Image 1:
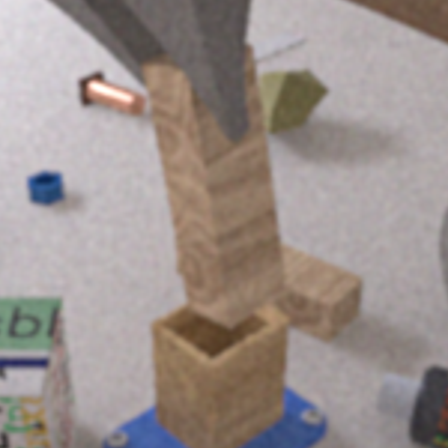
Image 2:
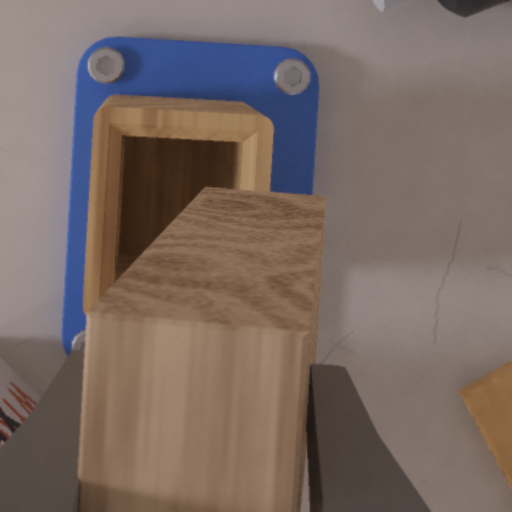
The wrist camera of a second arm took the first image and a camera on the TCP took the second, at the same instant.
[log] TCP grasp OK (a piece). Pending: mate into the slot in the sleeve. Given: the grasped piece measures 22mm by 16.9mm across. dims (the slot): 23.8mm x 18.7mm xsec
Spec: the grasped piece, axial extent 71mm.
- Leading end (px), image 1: (237, 301)
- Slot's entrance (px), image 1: (220, 321)
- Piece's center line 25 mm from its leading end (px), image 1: (225, 220)
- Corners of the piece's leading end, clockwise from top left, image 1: (188, 309), (244, 276), (286, 293), (229, 328)
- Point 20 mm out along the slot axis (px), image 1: (220, 265)
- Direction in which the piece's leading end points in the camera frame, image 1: [0.22, 0.82, 0.52]
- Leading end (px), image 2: (260, 269)
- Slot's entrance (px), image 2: (178, 217)
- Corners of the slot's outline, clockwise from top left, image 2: (121, 136), (244, 143), (234, 297), (112, 291)
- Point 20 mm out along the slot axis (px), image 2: (182, 240)
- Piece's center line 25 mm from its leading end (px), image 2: (244, 314)
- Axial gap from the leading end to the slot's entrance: 15.8 mm
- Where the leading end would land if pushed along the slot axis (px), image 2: (250, 248)
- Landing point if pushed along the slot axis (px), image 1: (236, 345)

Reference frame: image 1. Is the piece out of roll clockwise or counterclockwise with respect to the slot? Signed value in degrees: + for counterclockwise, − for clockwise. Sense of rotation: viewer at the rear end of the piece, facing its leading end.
0

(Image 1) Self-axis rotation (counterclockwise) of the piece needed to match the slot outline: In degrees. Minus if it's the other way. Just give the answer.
0

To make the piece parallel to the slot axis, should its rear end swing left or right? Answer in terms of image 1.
Right

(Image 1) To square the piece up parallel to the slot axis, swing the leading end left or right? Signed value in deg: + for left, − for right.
8

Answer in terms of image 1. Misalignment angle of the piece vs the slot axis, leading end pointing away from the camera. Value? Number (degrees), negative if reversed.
-7

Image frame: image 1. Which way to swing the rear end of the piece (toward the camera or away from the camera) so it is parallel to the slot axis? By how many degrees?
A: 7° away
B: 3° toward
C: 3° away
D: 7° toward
D

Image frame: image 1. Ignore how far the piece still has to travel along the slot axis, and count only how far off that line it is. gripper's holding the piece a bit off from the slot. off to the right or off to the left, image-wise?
to the right

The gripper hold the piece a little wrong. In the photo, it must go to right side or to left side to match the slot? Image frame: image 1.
Left side

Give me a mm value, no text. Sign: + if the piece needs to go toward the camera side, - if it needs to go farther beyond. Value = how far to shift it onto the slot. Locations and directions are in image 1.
-11.1

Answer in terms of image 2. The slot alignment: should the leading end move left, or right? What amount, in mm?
11.1 mm left
